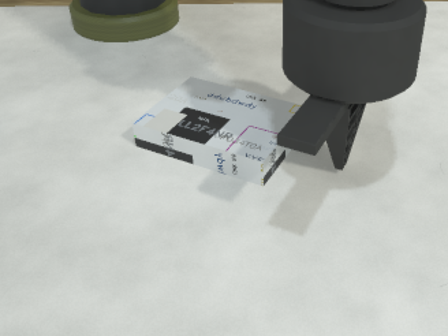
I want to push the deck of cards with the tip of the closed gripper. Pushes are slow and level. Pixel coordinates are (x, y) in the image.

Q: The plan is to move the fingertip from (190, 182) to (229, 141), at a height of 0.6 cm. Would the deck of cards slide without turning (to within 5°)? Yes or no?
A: No
